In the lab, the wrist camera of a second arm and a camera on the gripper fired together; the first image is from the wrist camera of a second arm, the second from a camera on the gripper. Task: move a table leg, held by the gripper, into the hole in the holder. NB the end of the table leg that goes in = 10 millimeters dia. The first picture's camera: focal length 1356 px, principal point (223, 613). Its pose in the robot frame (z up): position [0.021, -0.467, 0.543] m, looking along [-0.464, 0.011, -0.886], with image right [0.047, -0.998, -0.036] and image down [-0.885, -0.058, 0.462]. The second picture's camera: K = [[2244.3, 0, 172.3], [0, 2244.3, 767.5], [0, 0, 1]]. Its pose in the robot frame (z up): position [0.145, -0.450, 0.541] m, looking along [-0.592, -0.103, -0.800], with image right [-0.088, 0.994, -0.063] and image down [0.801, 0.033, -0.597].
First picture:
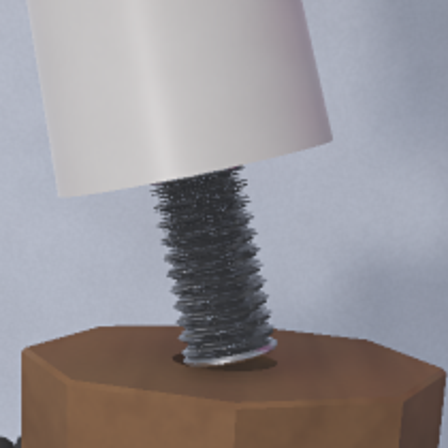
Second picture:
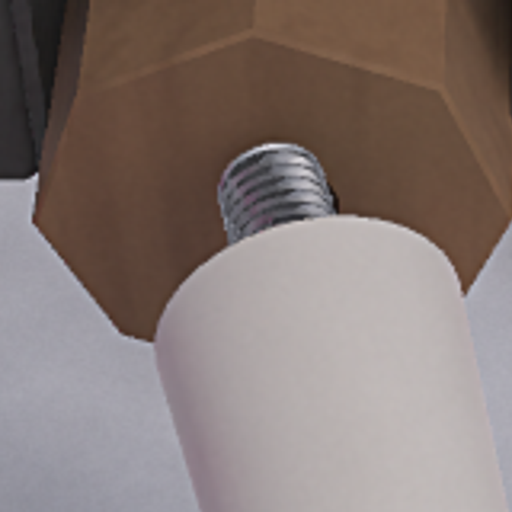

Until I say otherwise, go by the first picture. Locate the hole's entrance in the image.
(224, 360)
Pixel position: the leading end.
(231, 355)
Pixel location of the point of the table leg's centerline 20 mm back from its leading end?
(192, 153)
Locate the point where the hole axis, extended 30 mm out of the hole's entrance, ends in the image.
(240, 56)
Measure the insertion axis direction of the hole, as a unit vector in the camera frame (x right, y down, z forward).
[-0.05, 0.93, 0.36]
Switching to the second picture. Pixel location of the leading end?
(269, 179)
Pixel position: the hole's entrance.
(280, 208)
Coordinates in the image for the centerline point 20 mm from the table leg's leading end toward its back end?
(311, 342)
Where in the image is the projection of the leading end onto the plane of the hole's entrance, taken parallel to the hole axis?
(270, 168)
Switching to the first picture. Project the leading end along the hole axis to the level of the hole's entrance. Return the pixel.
(230, 370)
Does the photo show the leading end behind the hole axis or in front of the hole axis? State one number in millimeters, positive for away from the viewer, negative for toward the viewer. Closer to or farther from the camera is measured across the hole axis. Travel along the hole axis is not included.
-5.2
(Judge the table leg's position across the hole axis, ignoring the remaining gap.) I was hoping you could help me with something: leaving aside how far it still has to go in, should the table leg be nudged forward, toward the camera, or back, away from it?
back
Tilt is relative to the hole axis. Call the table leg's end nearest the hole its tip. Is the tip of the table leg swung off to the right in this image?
Yes.
